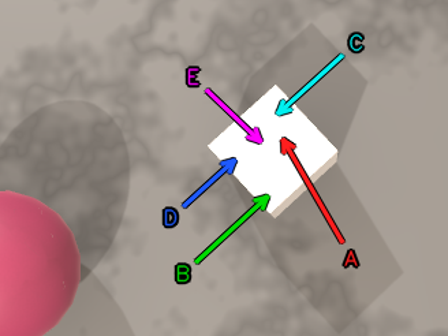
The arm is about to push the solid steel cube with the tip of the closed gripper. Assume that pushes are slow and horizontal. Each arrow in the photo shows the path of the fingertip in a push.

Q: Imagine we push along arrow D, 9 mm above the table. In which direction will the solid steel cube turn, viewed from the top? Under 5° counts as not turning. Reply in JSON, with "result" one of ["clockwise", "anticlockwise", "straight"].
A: {"result": "clockwise"}
